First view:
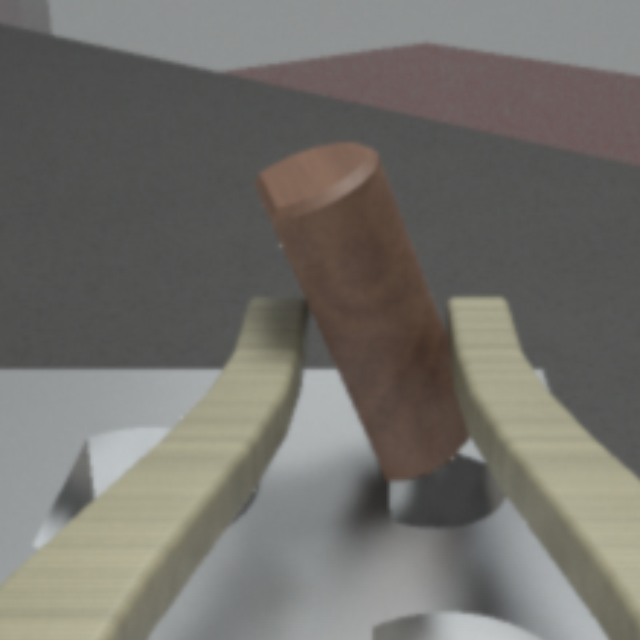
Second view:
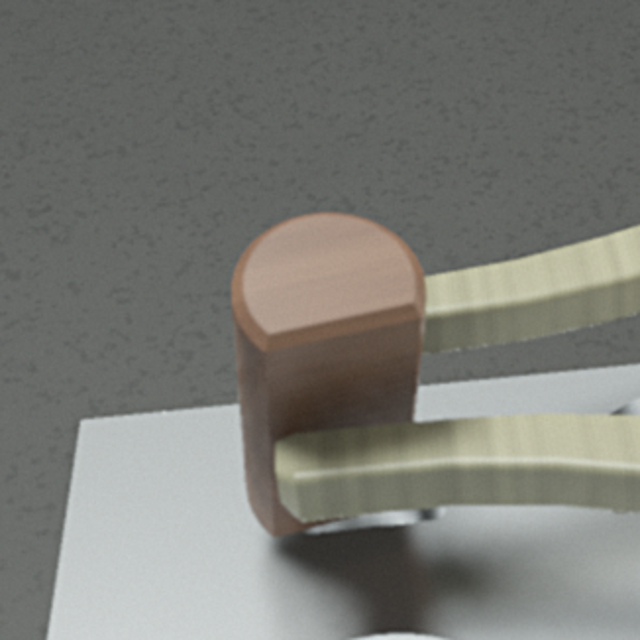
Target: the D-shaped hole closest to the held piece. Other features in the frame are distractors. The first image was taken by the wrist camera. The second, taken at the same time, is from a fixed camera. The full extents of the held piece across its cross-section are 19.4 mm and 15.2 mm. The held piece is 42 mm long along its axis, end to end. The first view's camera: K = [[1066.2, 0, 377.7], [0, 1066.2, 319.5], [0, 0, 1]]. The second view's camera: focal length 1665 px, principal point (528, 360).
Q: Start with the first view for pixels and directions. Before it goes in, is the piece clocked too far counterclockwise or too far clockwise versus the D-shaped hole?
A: counterclockwise
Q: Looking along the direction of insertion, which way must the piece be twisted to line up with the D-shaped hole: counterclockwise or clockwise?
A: clockwise
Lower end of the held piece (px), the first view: (412, 441)
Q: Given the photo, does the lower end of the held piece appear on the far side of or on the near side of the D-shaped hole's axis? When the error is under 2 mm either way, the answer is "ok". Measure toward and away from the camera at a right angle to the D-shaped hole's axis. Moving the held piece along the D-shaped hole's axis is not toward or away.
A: Far side
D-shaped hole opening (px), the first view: (432, 487)
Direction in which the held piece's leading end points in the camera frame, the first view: [0.34, 0.82, 0.46]
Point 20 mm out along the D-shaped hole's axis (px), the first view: (435, 353)
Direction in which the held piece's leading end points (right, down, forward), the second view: [-0.11, 0.54, 0.83]
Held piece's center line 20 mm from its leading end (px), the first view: (362, 323)
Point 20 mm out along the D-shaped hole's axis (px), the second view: (354, 365)
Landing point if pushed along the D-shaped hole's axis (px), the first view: (412, 468)
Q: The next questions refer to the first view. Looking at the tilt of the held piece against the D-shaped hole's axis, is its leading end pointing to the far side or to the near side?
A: Far side
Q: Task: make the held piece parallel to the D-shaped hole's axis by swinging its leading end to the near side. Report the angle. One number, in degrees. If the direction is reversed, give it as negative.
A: 7.2
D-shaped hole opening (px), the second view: (370, 494)
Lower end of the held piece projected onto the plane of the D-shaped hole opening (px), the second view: (331, 513)
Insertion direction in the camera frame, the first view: [0.00, 0.92, 0.39]
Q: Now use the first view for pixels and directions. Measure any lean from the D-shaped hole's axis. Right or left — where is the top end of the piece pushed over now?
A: It is pushed over to the left.
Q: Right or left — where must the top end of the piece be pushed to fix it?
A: It must be pushed to the right.
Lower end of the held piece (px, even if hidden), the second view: (327, 486)
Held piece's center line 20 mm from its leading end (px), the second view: (328, 398)
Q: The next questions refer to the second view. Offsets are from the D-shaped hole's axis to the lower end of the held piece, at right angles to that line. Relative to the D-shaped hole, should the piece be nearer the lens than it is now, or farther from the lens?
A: Farther
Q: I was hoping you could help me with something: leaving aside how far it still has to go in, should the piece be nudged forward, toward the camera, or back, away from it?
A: back
